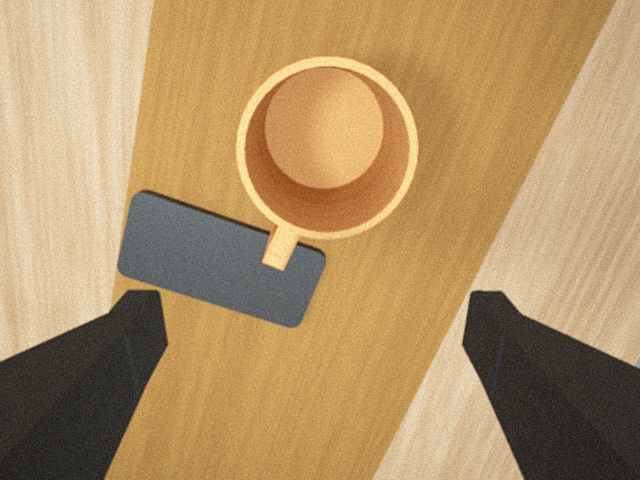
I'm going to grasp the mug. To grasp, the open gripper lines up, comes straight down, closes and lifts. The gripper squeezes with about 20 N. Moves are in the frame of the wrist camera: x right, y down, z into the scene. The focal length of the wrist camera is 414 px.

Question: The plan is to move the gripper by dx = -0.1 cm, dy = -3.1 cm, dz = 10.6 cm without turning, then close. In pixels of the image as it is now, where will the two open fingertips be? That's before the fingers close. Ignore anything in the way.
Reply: [238, 221] and [392, 222]

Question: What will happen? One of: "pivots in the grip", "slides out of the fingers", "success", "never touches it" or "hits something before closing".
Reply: success

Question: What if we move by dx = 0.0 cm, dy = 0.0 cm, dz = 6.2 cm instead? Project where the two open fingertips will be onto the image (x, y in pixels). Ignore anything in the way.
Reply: [219, 290] and [413, 291]

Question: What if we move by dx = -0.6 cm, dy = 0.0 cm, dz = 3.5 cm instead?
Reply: [184, 299] and [413, 300]

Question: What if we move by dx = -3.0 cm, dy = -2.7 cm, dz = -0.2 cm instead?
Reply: [49, 219] and [355, 220]

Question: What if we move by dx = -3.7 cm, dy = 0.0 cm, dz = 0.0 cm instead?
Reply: [28, 318] and [328, 319]

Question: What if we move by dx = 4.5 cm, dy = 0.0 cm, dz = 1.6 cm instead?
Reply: [330, 308] and [592, 309]

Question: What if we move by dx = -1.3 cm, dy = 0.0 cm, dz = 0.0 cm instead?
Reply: [117, 318] and [417, 319]

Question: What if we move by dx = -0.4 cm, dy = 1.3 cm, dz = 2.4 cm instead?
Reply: [178, 344] and [426, 345]

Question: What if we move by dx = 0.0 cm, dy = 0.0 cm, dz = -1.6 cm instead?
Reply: [138, 331] and [489, 332]
